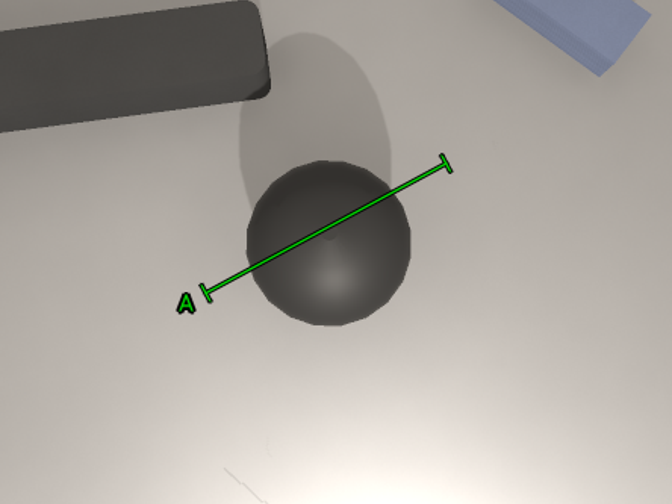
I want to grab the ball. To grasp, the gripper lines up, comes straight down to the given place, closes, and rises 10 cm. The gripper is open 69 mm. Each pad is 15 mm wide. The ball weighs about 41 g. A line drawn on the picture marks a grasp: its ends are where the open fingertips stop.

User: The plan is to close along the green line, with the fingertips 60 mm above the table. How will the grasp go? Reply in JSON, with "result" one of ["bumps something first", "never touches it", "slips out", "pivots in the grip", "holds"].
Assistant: {"result": "never touches it"}
